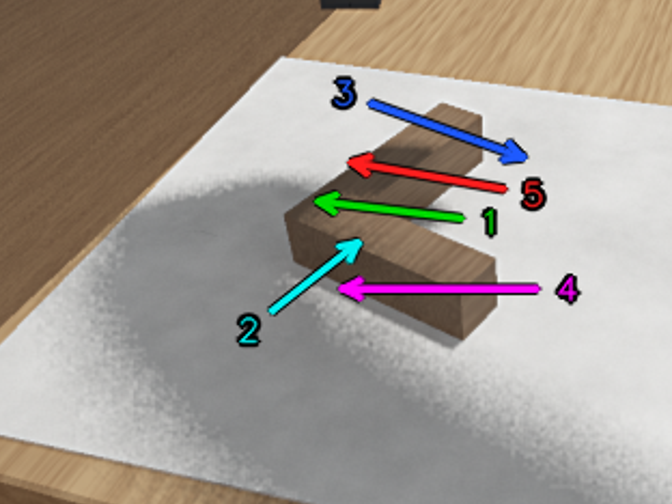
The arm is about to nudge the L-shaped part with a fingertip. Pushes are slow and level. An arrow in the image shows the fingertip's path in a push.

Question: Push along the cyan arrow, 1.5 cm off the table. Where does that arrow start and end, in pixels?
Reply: From (272, 310) to (357, 242)

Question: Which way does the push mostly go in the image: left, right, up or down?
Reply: right

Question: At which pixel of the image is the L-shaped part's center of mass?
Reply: (400, 214)

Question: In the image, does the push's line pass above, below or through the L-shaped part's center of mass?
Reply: Through it

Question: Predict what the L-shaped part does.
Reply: It slides along with almost no turn.
